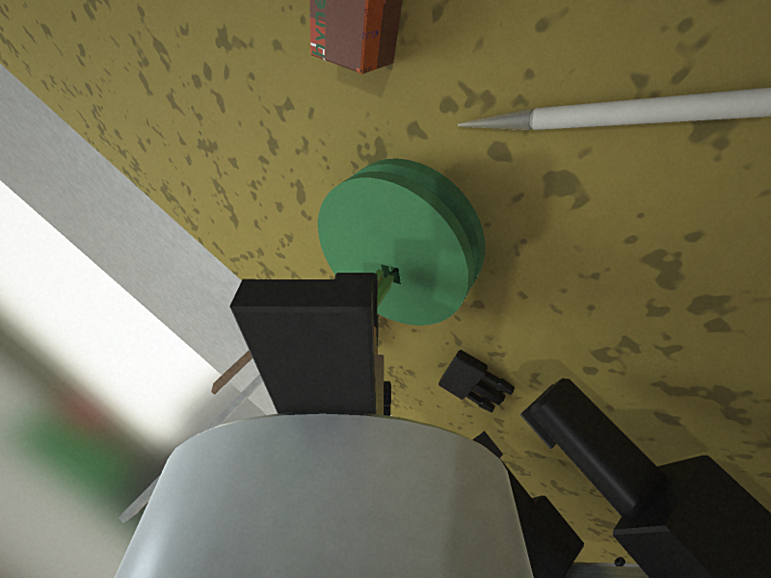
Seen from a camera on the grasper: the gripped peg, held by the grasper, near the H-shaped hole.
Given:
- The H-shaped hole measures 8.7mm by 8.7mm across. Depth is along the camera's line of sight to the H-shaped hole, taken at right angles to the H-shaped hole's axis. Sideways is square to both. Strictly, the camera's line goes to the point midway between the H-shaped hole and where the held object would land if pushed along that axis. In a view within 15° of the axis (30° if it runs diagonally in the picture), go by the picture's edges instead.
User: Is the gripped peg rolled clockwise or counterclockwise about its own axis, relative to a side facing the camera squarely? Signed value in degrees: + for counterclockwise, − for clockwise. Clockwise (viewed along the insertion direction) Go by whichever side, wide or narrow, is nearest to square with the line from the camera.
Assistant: 10
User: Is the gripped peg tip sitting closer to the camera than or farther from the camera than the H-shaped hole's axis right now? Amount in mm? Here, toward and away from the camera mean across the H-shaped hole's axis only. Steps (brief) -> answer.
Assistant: Leading end at (384, 279), H-shaped hole at (390, 274)
Gap along the axis ≈ 6.4 mm
Pushed straight in, it lands at (391, 270)
Its miss has a component of 3.8 px closer to the camera
Scale that way ≈ 1.51 px/mm
Offset = 3.8 / 1.51 = 2.5 mm
Answer: Closer, 2.5 mm
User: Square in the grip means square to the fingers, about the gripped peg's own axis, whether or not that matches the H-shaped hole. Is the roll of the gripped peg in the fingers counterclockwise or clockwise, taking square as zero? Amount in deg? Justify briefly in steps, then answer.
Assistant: Across its leading end, its midline runs from (376, 274) to (392, 283)
Square in the fingers, that would run from (376, 276) to (392, 281)
So it's rolled about 15° clockwise
Answer: Clockwise, 15 degrees
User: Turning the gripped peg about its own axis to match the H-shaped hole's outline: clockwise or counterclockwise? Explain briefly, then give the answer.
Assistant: Across its leading end, its midline runs from (376, 274) to (392, 283)
Matched to the H-shaped hole, that would run from (376, 277) to (392, 280)
So it's rolled about 25° clockwise
Answer: Counterclockwise
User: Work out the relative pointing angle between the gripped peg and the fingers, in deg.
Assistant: 25 degrees
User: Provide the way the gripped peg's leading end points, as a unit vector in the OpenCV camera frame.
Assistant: [0.42, -0.62, 0.67]
